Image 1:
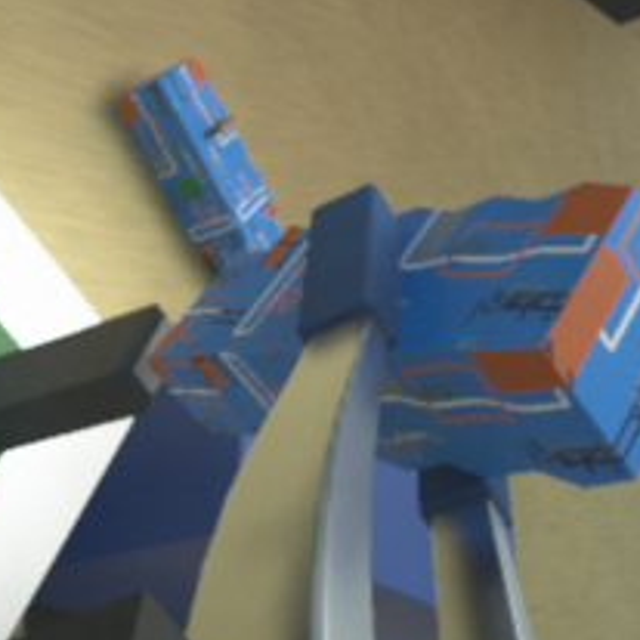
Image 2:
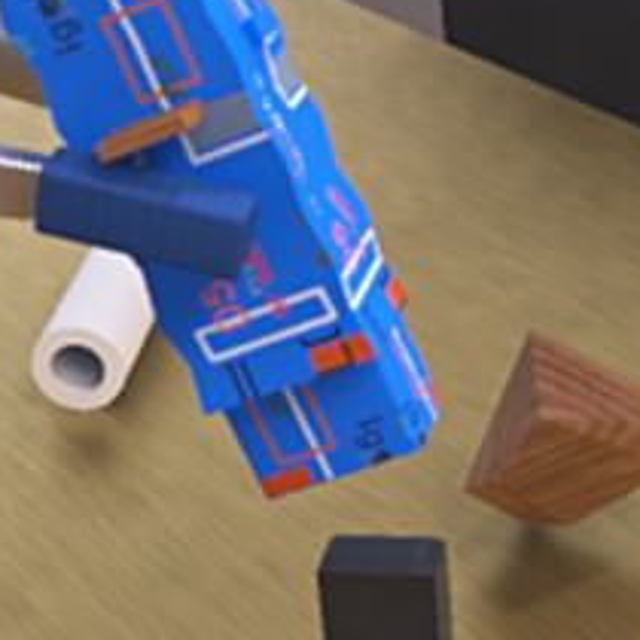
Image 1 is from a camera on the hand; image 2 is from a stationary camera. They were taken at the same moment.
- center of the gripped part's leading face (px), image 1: (224, 340)
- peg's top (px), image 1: (159, 354)
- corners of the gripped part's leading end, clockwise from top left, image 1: (237, 249), (296, 321), (209, 435), (143, 361)
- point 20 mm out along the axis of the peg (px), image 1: (245, 328)
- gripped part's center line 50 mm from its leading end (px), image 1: (419, 335)
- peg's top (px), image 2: (380, 545)
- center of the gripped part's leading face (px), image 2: (356, 451)
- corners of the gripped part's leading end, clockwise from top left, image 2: (293, 452), (444, 400), (423, 450), (266, 503)
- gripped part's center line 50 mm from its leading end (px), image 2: (213, 162)
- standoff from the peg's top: 1.68 cm
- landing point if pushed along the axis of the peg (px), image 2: (365, 543)
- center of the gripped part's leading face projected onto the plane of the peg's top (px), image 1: (152, 362)

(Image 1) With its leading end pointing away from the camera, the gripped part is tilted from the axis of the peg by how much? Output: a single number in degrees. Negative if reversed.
19.8

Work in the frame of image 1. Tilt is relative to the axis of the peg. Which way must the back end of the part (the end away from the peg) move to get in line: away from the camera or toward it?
Away from the camera

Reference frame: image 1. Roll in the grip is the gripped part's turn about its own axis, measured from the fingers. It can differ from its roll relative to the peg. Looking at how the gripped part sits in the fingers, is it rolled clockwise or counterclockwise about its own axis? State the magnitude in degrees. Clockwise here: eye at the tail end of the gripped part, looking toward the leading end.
counterclockwise, 2.0°

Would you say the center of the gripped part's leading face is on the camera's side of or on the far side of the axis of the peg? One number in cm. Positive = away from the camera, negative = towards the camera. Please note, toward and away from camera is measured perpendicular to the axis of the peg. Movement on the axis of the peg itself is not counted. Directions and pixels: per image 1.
-0.25

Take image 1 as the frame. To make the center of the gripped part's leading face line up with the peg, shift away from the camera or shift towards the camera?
away

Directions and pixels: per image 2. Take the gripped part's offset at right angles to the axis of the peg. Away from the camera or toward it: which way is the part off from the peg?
away

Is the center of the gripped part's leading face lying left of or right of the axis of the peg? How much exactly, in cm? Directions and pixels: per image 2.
left, 0.24 cm
